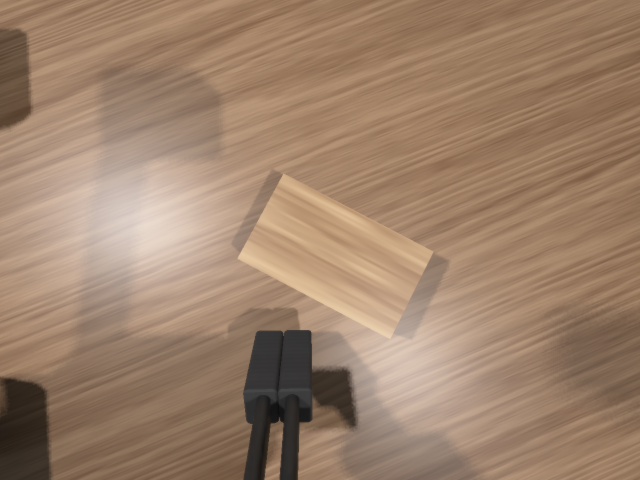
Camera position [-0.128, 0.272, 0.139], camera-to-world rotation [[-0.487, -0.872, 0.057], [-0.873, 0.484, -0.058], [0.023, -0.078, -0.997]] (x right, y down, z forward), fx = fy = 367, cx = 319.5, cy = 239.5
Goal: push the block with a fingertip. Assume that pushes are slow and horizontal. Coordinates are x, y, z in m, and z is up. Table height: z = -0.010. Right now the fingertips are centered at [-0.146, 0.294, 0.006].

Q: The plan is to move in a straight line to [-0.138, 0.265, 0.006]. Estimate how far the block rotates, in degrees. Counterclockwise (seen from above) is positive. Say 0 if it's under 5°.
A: 27

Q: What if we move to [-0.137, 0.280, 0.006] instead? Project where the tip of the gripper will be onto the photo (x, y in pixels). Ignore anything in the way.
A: [306, 302]

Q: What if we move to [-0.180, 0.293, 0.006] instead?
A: [333, 429]

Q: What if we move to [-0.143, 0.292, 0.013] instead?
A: [282, 337]
